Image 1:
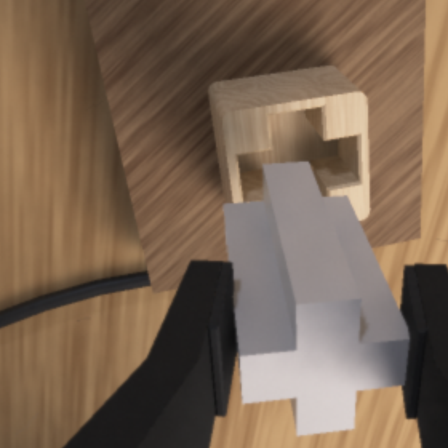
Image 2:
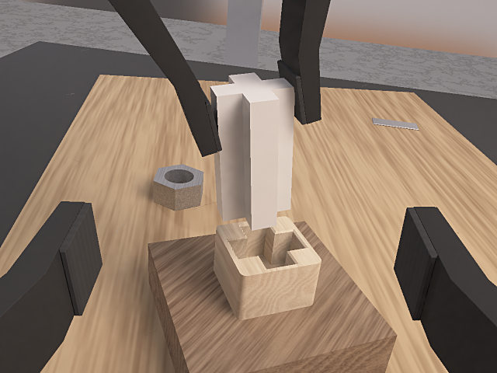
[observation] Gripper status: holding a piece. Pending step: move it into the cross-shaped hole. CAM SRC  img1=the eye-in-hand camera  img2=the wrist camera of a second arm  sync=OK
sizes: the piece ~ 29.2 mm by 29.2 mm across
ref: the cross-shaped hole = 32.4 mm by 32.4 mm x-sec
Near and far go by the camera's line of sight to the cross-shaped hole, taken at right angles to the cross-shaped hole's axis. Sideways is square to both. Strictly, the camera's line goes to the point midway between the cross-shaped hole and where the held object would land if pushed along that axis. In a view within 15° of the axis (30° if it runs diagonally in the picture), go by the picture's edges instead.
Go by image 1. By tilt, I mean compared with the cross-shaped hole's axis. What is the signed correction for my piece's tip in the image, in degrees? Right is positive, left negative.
-5.8°
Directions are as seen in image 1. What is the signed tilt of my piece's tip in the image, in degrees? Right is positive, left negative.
5.8°
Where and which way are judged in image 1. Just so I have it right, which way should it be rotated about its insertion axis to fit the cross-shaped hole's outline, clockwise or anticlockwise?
Anticlockwise
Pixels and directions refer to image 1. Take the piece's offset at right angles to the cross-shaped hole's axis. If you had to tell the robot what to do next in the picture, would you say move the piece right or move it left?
I'd say move it right.
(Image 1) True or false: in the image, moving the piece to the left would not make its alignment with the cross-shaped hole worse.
False
